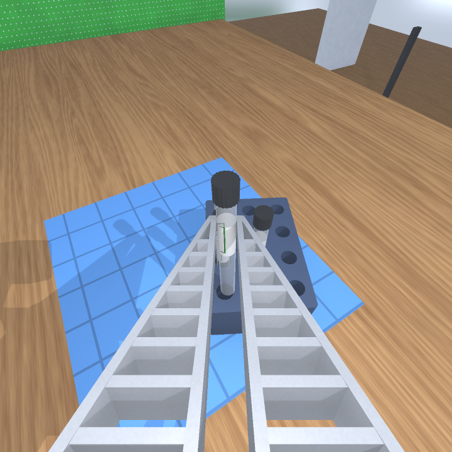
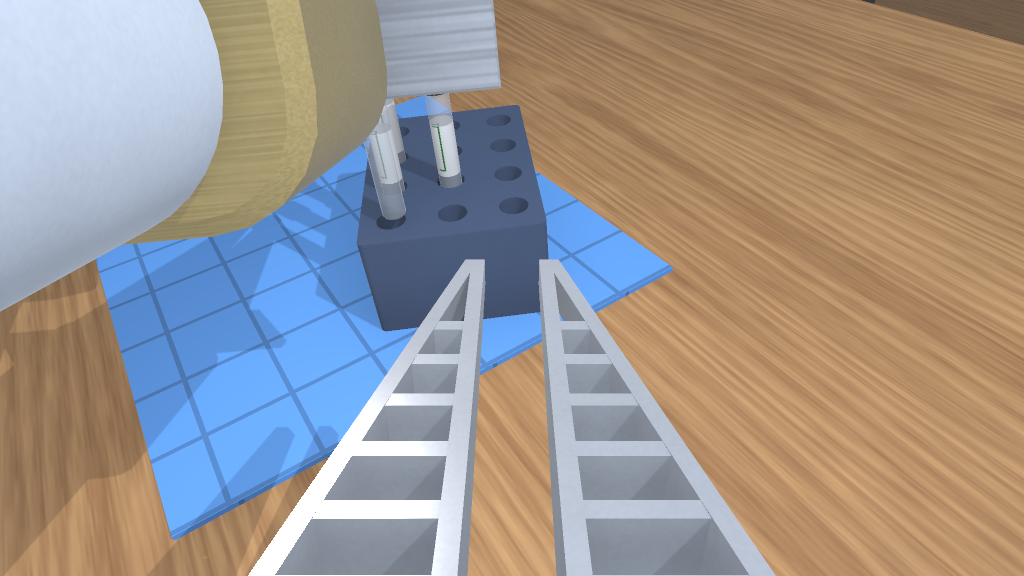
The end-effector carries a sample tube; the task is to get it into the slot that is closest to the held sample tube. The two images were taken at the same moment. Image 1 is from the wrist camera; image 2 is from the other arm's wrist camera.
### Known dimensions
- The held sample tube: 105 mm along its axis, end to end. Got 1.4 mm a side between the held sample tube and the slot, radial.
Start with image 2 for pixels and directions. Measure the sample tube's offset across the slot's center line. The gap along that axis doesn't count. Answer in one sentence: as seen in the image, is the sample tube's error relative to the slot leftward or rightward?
Its error is rightward.

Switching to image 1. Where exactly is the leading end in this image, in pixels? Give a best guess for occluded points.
(227, 289)

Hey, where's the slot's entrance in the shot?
(224, 291)

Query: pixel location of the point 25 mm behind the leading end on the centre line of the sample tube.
(227, 272)

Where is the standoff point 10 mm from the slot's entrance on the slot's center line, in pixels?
(224, 285)

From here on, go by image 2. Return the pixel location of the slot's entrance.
(391, 220)

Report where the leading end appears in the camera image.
(394, 213)

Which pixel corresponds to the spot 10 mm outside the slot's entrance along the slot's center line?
(386, 201)

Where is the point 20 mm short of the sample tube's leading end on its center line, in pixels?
(384, 174)

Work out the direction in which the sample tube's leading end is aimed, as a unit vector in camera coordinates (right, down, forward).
[0.09, 0.77, 0.63]

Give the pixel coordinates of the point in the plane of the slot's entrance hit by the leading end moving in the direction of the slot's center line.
(396, 220)

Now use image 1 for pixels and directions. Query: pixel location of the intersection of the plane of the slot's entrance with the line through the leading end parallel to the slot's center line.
(227, 291)
